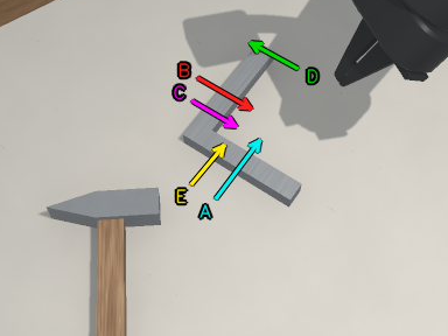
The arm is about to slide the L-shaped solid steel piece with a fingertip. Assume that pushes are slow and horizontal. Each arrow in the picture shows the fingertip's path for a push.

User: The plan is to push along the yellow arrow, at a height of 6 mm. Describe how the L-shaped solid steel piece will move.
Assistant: It slides along with almost no turn.
